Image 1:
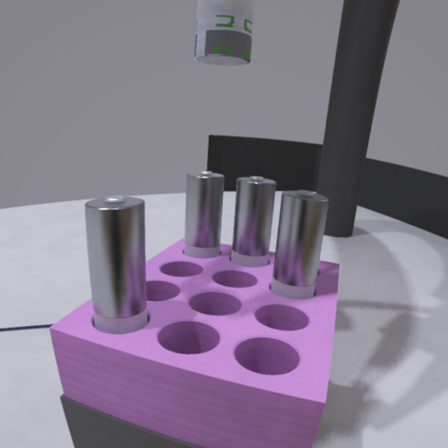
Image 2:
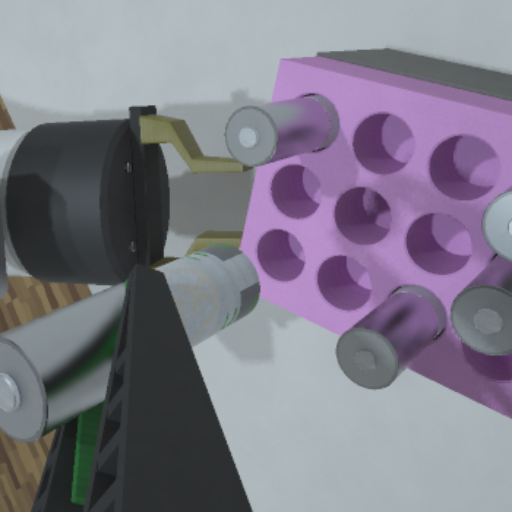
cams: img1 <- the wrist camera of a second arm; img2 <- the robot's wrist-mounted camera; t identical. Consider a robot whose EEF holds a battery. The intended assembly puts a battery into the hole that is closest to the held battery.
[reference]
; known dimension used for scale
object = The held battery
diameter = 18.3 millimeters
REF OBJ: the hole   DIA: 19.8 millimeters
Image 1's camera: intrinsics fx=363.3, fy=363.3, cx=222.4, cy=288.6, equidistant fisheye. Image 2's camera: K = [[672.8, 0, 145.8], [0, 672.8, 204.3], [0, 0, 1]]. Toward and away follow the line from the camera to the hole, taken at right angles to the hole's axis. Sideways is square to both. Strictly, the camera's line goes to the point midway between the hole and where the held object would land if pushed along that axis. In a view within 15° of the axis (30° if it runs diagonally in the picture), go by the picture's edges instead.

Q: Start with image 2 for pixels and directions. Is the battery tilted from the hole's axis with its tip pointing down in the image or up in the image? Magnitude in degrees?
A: 0 degrees
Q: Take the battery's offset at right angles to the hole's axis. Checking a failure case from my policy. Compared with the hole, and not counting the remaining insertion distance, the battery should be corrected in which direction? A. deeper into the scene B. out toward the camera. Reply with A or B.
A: A
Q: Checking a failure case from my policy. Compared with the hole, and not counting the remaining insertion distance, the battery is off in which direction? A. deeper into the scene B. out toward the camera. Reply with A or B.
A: B
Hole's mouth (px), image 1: x=215, y=301
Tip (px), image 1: x=222, y=61
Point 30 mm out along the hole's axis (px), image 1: x=220, y=223
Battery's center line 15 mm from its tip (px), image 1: x=224, y=19
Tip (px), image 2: x=227, y=280
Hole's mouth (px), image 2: x=361, y=216
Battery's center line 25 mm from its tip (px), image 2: x=161, y=314
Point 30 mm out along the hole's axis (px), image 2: x=321, y=237
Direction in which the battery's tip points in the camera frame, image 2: [0.64, -0.19, 0.74]
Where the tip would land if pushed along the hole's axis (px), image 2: x=369, y=209
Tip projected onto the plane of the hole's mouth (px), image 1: x=208, y=298
